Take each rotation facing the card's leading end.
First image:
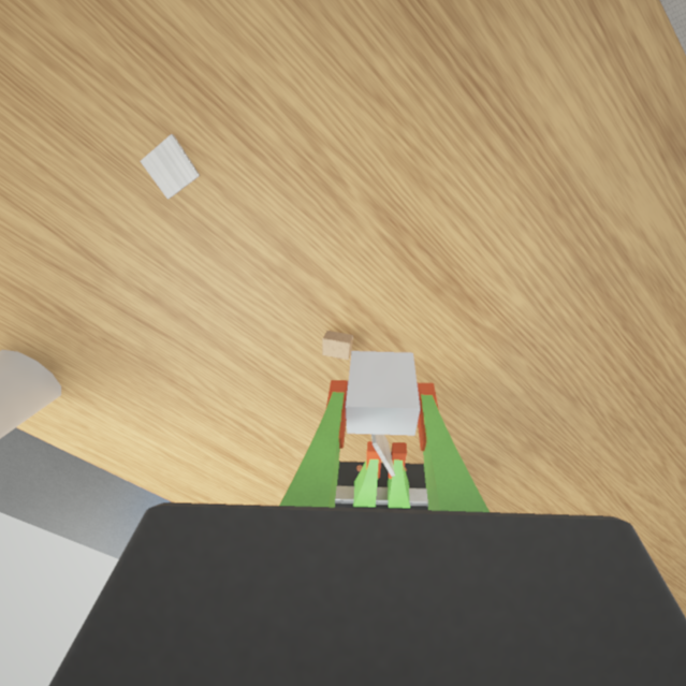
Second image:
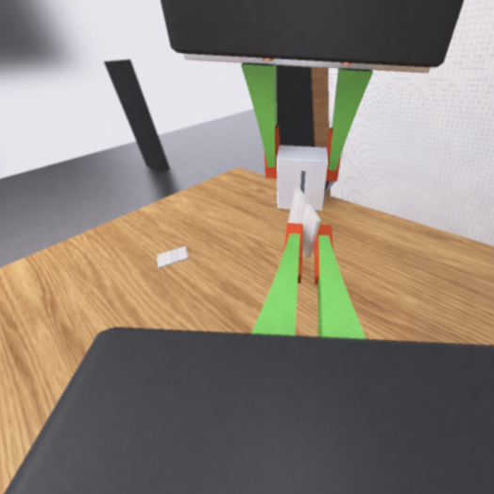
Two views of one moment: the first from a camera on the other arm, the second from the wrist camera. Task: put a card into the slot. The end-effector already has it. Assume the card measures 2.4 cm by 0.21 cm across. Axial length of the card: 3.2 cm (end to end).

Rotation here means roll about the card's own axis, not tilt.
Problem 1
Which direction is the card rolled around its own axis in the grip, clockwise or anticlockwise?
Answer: Anticlockwise
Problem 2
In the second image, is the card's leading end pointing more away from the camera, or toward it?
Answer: Away
